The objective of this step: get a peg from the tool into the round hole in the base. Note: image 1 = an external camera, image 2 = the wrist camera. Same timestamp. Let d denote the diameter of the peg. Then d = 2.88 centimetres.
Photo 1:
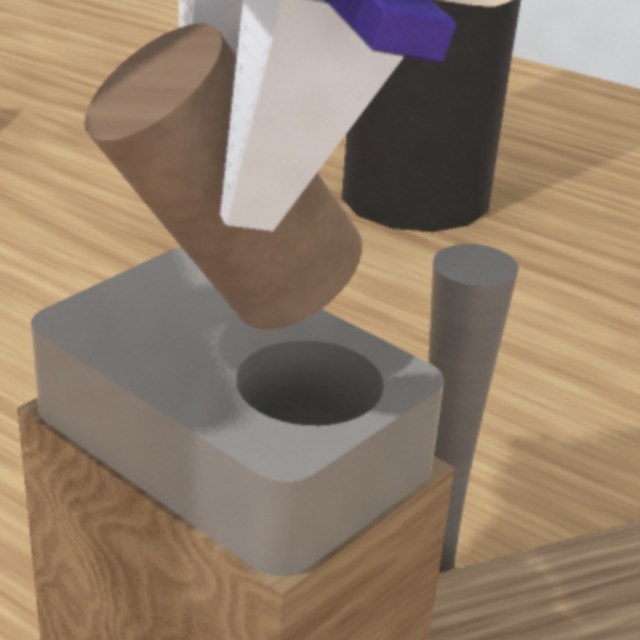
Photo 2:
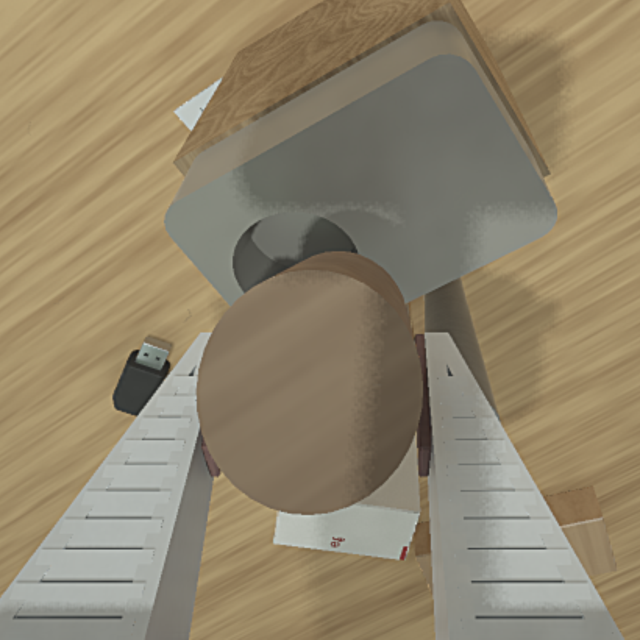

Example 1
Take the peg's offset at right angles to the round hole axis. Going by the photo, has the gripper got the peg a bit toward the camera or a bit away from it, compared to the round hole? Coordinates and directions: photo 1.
A bit away from the camera, 9.8 mm.
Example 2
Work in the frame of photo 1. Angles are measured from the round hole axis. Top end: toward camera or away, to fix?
away
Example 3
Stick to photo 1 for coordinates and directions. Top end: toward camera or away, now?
toward
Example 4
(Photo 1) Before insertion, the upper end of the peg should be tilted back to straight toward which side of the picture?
Right
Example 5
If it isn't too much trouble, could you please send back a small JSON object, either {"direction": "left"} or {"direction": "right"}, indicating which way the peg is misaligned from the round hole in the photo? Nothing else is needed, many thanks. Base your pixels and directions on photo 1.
{"direction": "left"}
